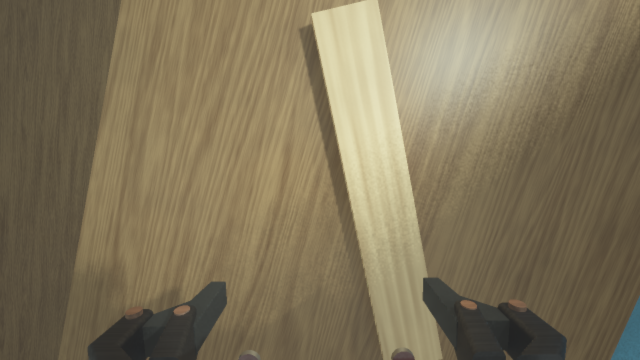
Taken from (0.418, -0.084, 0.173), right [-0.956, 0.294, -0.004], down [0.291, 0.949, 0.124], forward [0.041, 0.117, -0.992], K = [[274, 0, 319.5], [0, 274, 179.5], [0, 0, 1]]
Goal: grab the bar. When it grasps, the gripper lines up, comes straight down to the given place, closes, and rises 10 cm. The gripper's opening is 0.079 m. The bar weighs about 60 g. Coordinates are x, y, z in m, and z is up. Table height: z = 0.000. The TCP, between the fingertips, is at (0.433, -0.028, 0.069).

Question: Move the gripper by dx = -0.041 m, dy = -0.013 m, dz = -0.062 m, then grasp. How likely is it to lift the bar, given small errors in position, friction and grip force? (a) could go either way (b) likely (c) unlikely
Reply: b

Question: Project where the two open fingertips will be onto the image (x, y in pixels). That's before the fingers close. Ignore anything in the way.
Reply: (316, 201) and (445, 198)

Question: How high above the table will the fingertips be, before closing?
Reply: 0.007 m

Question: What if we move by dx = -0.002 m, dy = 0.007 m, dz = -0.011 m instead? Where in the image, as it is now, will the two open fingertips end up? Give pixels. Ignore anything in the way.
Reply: (244, 292) and (421, 289)

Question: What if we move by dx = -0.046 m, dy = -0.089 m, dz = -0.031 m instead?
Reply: (277, 60) and (445, 56)

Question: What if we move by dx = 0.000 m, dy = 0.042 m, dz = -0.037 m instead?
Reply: (274, 325) and (417, 323)

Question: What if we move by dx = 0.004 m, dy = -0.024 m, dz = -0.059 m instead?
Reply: (240, 206) and (370, 204)
